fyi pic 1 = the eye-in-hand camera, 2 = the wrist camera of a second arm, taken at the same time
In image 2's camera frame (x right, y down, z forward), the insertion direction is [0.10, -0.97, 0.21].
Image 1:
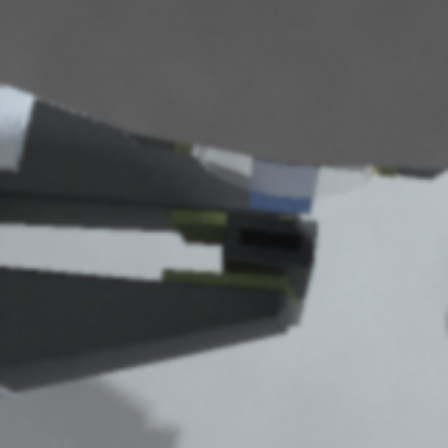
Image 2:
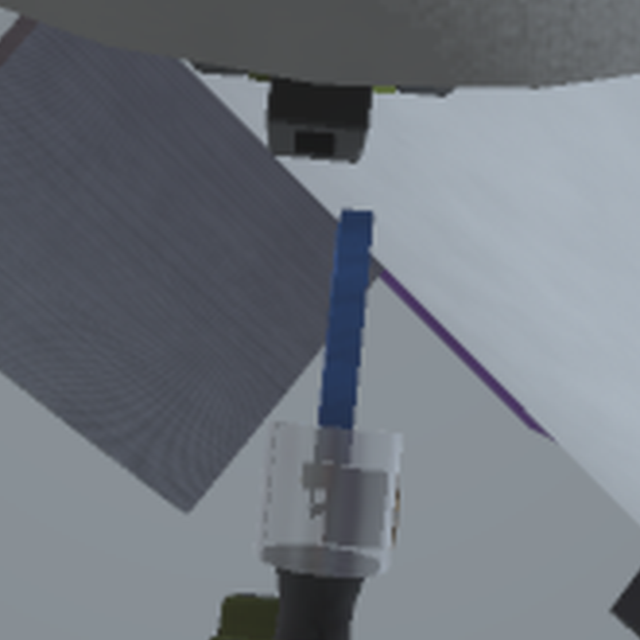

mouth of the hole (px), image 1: (270, 238)
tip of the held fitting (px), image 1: (281, 204)
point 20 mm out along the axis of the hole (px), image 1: (274, 195)
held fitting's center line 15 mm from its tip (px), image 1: (285, 168)
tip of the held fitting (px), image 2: (355, 217)
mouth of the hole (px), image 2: (315, 144)
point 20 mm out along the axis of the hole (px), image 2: (292, 370)
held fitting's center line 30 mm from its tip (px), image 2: (321, 557)
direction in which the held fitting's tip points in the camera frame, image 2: [0.10, -0.97, 0.21]
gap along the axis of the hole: 0.0060 m
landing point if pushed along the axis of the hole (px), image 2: (361, 151)
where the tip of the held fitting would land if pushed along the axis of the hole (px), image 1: (279, 216)
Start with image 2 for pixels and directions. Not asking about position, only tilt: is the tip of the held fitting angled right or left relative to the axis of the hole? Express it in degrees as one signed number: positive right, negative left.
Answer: 0
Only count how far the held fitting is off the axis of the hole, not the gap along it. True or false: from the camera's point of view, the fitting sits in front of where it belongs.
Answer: False
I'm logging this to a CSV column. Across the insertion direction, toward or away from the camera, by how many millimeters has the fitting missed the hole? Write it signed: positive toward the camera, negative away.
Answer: -1.2
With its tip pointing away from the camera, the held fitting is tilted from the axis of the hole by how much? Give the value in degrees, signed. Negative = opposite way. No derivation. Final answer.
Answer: 0
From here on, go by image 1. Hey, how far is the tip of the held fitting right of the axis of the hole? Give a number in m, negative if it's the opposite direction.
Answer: 0.0012
